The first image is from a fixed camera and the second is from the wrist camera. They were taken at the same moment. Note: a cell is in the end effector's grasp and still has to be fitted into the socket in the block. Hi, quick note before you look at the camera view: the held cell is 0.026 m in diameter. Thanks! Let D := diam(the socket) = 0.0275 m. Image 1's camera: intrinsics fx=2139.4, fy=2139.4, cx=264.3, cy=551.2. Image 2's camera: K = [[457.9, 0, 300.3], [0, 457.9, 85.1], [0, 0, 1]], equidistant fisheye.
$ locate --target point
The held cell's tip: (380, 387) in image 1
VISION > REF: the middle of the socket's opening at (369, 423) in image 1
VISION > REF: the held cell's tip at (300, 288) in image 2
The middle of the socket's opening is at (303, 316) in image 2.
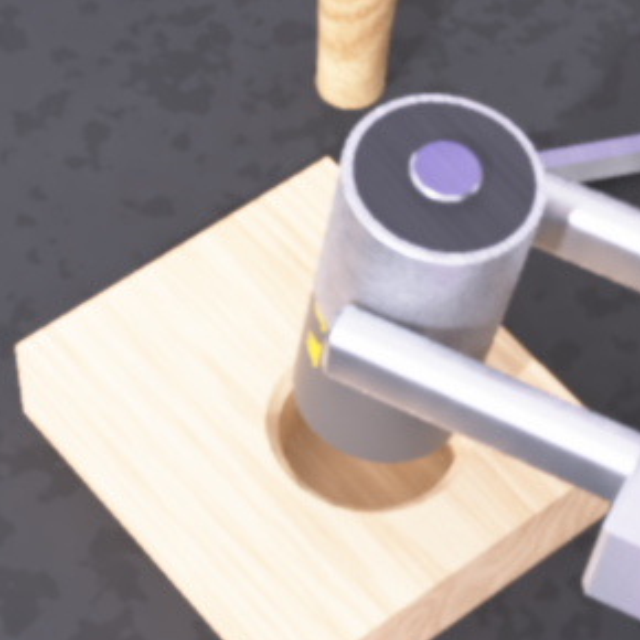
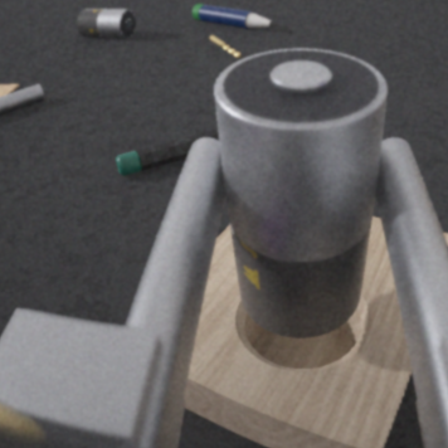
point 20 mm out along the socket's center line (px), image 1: (378, 345)
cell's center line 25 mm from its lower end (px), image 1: (410, 289)
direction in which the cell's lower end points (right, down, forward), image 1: [-0.11, 0.46, 0.88]
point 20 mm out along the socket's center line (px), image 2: (303, 255)
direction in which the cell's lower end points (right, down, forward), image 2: [0.00, 0.89, 0.46]
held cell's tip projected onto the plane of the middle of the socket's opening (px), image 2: (300, 320)
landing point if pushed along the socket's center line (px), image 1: (374, 429)
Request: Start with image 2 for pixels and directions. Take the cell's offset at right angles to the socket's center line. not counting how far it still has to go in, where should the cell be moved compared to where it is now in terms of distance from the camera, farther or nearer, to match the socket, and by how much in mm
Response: farther, 1 mm
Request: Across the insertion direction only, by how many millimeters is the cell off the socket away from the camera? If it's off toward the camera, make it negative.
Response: -1 mm
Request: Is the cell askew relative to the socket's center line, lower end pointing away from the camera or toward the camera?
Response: away
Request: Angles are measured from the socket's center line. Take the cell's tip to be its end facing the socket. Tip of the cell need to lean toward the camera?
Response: Yes
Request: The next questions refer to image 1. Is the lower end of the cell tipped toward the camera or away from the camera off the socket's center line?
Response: away
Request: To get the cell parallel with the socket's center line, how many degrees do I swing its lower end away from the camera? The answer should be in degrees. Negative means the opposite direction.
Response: -2
